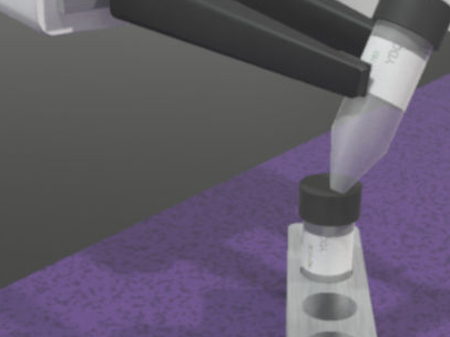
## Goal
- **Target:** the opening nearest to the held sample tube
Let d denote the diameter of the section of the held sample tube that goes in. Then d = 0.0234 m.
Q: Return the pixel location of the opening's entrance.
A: (329, 306)
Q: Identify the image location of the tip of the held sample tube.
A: (336, 190)
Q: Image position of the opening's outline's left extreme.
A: (300, 304)
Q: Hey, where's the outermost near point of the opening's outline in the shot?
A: (328, 320)
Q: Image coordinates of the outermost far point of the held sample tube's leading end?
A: (336, 190)
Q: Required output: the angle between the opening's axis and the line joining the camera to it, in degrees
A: 60
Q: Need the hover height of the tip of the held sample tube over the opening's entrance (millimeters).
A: 53
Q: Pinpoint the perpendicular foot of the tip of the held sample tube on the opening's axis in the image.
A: (335, 191)
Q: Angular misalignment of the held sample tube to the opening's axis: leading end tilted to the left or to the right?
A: left
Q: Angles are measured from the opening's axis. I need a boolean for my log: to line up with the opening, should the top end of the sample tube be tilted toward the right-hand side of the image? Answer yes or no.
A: no
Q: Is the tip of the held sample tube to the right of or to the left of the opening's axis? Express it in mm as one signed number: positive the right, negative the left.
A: 1
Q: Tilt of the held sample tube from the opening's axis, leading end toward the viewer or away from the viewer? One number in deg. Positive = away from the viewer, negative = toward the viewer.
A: -19
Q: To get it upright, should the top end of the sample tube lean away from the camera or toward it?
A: toward
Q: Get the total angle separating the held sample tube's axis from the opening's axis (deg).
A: 28
